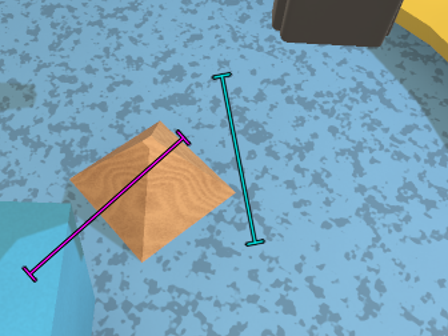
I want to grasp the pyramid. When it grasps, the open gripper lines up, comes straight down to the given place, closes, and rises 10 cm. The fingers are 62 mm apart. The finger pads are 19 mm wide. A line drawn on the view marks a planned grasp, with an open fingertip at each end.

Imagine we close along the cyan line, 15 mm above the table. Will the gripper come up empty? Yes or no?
Yes
